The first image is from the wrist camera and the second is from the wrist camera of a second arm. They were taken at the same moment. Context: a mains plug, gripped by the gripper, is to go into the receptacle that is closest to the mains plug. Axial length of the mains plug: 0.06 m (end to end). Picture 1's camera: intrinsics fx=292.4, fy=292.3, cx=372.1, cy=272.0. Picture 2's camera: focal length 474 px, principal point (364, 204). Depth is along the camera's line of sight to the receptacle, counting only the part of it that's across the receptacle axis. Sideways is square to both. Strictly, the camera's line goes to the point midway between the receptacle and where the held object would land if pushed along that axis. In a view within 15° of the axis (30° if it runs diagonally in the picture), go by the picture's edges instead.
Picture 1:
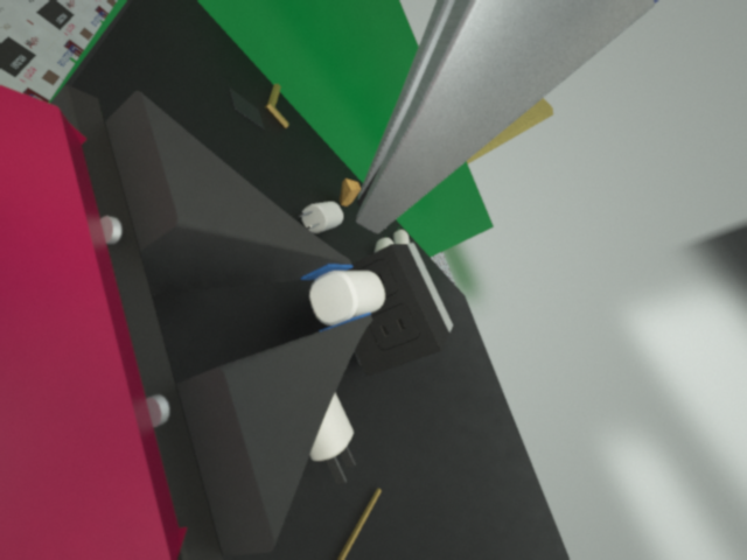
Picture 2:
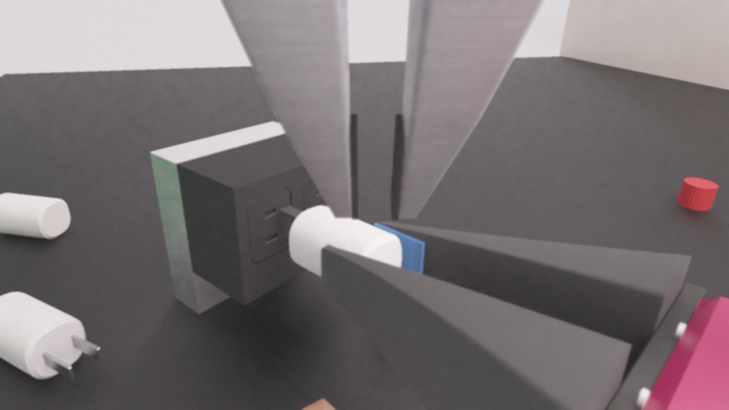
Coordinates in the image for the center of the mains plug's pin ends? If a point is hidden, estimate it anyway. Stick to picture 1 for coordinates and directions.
(375, 291)

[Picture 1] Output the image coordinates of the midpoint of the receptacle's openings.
(372, 283)

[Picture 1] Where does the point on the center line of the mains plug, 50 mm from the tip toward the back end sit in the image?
(341, 296)

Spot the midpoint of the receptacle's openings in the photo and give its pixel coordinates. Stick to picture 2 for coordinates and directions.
(271, 225)

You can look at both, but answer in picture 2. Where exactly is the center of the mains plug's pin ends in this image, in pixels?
(284, 221)

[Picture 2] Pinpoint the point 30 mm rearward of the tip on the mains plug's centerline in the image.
(328, 243)

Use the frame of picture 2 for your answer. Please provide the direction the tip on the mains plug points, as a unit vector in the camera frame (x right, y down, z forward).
[-0.72, -0.28, 0.63]

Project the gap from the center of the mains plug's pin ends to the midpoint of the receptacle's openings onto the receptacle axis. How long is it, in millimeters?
2.4 mm

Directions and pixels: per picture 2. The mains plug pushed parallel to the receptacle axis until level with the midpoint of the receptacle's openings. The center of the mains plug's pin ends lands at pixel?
(281, 219)

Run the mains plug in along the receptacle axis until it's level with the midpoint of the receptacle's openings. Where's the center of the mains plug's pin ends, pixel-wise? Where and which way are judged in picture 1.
(376, 290)

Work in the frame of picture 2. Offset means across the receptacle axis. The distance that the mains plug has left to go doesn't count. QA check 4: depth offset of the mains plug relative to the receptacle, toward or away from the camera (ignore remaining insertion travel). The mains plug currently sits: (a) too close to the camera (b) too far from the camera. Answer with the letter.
b

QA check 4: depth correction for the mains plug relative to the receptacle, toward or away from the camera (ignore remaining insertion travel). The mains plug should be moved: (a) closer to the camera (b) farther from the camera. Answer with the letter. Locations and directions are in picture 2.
a

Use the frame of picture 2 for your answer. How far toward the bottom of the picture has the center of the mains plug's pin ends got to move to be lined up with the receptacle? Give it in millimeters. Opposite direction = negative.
+4.1

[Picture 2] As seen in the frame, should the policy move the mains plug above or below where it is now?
Below

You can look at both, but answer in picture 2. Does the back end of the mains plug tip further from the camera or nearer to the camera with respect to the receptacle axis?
Nearer

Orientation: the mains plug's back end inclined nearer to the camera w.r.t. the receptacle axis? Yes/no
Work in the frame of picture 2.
Yes
